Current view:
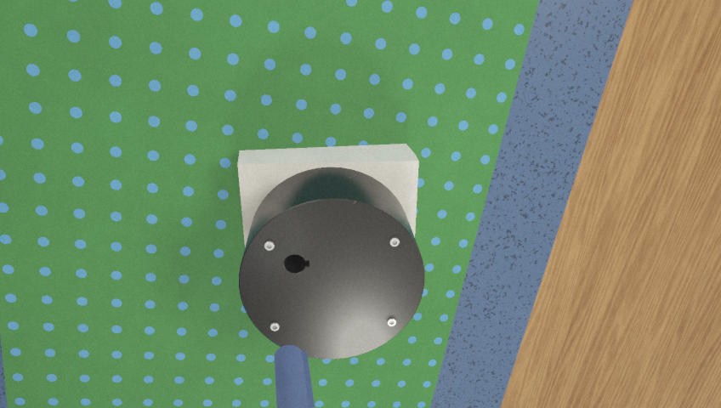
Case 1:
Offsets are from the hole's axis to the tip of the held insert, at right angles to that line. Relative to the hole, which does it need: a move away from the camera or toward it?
away
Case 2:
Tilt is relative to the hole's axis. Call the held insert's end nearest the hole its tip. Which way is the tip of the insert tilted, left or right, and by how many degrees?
Left, 6 degrees
